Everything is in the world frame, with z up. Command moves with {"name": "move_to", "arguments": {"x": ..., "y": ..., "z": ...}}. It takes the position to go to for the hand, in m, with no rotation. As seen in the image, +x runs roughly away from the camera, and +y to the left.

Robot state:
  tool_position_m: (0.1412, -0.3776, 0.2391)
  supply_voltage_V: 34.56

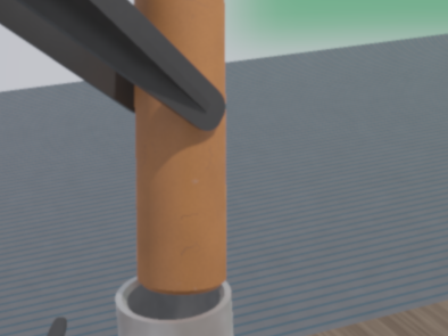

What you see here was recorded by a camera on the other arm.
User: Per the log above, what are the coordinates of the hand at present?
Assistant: (0.1412, -0.3776, 0.2391)
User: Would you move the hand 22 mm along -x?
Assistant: {"name": "move_to", "arguments": {"x": 0.1192, "y": -0.3776, "z": 0.2391}}
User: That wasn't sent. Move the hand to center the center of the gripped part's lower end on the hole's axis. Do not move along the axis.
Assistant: {"name": "move_to", "arguments": {"x": 0.1384, "y": -0.3745, "z": 0.2391}}
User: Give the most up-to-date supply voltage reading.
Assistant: 34.56 V
